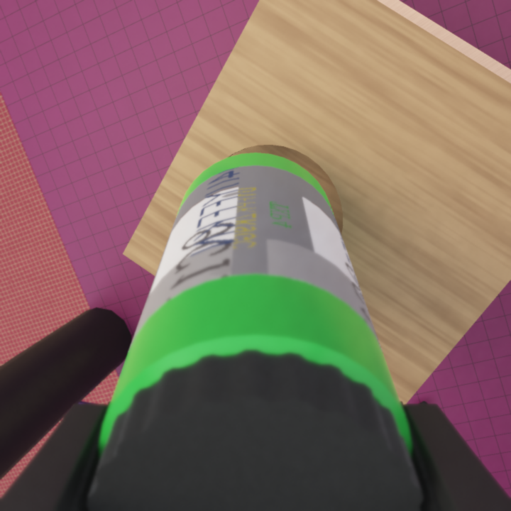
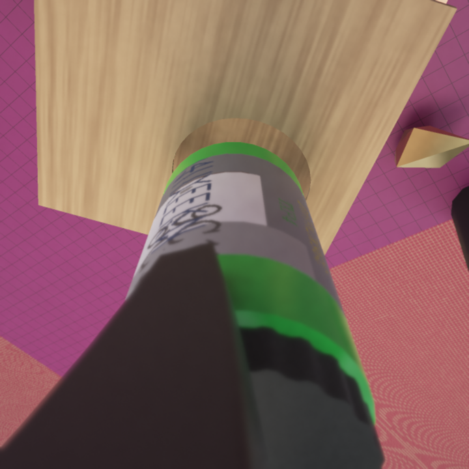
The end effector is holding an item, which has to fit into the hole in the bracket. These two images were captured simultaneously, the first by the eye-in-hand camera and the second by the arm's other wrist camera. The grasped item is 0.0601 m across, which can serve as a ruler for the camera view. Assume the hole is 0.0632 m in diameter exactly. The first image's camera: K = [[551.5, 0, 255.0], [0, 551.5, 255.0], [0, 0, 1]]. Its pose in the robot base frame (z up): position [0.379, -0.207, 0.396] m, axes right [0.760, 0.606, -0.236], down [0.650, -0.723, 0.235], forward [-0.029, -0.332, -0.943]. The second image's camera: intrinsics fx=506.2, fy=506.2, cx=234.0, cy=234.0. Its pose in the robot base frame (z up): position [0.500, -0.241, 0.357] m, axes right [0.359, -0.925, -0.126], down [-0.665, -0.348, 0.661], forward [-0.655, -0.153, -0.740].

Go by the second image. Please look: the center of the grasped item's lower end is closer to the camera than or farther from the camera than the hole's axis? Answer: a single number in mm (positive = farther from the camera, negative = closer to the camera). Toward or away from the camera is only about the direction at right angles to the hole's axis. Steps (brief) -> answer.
The second image: leading end at [233, 209], hole at [240, 180]
The first image: leading end at [255, 227], hole at [268, 220]
Let g be the gap along the axis, d the offset away from the second image's camera, and s the offset to the right in the second image
s ≈ -0.5 mm
In the second image it looks 12.6 mm out along the axis: 0.59 g + 0.81 d = 12.6
In the first image it looks -1.1 mm across the axis (down is positive): -0.92 d + 0.4 s = -1.1
Solving: g = 20.0 mm, d = 1.0 mm
Answer: 1.0
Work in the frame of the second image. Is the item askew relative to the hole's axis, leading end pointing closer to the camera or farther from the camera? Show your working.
Leading end at [233, 209]
50 mm back along its center line: [233, 267]
If it were straight, that would be at [215, 298]
The difference has a component of 29.0 px closer to the camera
At about 1.96 px/mm, that's 29.0 / 1.96 = 14.8 mm
Its rear end leans asin(14.8 / 50) = 17° that way, so its leading end points farther from the camera
Answer: Farther
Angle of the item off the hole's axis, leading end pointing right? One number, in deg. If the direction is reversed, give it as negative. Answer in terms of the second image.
-4
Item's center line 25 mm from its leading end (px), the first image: [255, 254]
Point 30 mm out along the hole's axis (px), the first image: [250, 234]
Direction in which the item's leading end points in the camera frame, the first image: [0.00, -0.43, 0.90]
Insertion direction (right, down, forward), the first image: [0.24, -0.23, 0.94]
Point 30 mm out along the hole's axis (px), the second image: [231, 223]
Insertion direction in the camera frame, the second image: [0.13, -0.66, 0.74]
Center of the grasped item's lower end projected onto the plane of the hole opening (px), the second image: [238, 182]
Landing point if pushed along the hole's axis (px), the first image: [266, 218]
